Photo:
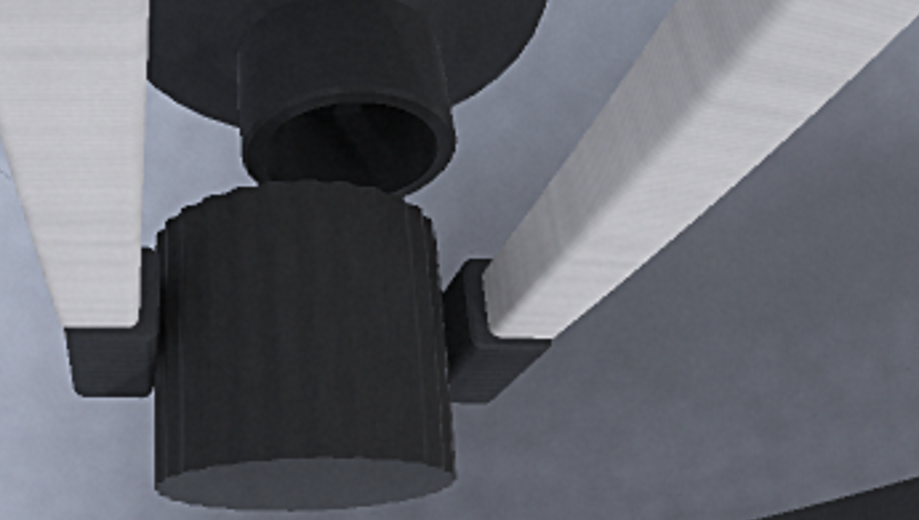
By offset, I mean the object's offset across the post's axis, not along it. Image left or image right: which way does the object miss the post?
Image left
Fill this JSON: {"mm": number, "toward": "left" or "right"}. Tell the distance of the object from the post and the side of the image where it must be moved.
{"mm": 8.3, "toward": "right"}
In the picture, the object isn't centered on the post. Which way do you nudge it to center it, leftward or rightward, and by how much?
Rightward, 8.3 mm
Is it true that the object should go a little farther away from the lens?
Yes
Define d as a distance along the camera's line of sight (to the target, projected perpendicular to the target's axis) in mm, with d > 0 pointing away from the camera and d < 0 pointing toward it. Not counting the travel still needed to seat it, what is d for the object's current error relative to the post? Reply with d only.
-5.4
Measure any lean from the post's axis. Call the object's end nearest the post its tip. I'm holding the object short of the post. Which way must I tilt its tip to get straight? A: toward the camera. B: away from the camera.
B
